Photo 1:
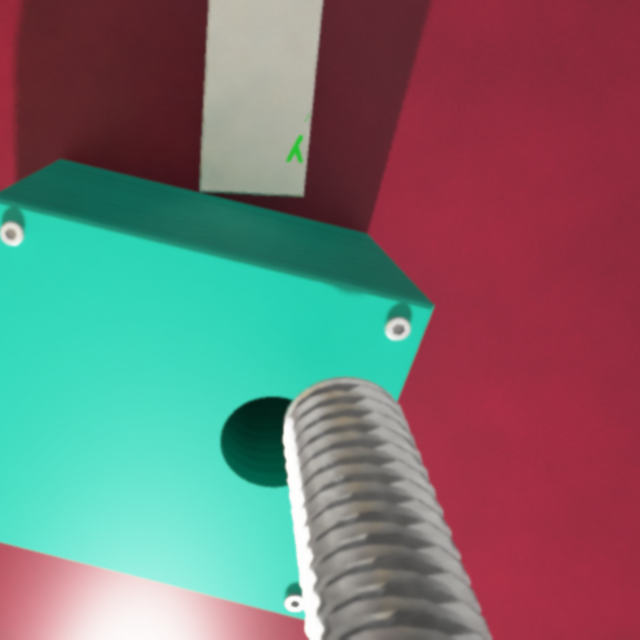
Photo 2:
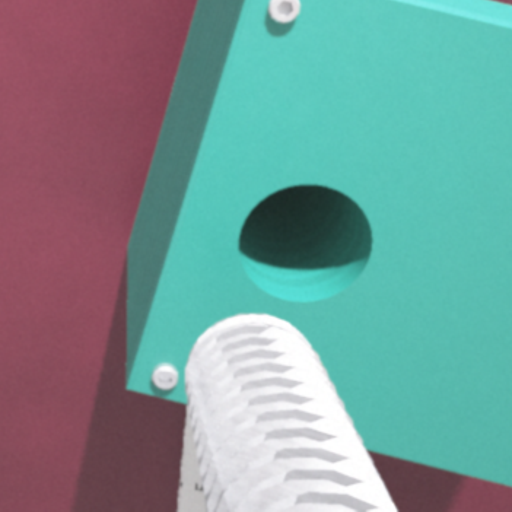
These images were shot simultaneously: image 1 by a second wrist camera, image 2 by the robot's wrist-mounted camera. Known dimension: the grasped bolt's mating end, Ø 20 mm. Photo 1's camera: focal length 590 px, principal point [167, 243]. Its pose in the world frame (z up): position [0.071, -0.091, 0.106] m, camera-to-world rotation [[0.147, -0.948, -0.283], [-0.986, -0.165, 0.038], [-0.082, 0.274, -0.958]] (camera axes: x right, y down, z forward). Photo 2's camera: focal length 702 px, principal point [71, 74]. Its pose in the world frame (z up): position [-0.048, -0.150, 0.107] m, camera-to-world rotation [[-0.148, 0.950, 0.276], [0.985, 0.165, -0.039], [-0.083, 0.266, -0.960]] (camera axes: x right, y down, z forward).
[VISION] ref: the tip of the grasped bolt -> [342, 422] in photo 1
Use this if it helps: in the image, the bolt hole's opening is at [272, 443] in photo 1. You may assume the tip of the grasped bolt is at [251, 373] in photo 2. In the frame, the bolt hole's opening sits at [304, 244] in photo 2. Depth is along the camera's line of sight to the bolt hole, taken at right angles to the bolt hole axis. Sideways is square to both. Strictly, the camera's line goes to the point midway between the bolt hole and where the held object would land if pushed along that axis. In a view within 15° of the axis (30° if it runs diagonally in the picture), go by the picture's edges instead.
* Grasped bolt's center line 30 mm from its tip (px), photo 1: [383, 585]
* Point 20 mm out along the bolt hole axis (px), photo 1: [283, 514]
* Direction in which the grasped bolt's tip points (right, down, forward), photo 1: [0.10, -0.39, 0.92]
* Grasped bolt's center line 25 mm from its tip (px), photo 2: [293, 498]
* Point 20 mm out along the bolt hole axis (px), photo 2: [340, 319]
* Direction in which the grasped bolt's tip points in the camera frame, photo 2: [0.06, -0.15, 0.99]
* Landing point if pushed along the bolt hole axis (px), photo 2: [237, 317]
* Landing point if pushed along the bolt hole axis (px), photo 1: [327, 381]
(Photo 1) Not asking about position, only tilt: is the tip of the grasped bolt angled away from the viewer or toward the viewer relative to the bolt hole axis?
Toward
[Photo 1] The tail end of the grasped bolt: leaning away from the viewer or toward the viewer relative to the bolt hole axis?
Away
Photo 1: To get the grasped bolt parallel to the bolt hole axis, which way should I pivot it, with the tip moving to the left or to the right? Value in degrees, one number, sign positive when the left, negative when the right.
3
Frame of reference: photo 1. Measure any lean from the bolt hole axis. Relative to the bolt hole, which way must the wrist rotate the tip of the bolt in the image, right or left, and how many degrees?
Left, 3 degrees
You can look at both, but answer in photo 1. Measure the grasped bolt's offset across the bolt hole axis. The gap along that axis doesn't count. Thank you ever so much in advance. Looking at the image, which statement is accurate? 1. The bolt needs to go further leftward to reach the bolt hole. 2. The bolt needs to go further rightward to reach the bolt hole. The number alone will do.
1
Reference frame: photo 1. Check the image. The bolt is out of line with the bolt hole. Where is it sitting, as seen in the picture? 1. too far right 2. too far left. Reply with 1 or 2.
1
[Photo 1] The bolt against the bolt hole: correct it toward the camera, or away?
away
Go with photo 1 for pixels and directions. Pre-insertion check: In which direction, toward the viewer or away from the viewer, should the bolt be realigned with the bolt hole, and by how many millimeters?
Away from the viewer, 11 mm
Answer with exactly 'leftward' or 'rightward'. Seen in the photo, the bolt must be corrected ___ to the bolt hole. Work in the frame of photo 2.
rightward
